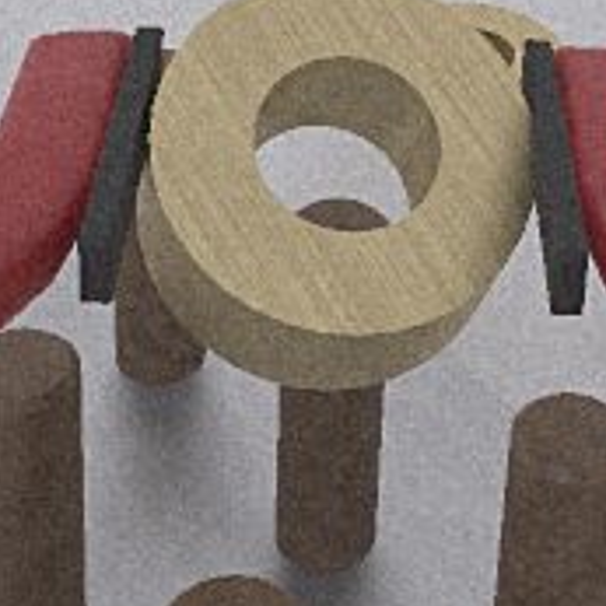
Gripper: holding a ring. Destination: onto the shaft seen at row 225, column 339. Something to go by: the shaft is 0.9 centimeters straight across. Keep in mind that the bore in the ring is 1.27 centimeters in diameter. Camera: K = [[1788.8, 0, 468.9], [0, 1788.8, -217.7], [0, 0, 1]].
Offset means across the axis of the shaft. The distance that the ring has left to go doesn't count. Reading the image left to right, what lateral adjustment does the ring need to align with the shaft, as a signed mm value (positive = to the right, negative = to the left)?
+1.4 mm

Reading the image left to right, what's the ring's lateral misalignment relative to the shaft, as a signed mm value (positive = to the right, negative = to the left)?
-1.4 mm

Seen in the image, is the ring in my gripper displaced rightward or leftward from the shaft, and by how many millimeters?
Leftward, 1.4 mm

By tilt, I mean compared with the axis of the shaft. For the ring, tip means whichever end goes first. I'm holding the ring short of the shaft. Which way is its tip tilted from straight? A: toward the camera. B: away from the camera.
B

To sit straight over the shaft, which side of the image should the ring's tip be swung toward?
Right

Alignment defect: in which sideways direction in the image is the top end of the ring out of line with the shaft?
Right

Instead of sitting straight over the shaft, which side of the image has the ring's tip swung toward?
Left

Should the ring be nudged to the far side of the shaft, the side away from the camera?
Yes

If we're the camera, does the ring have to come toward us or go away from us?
away from us
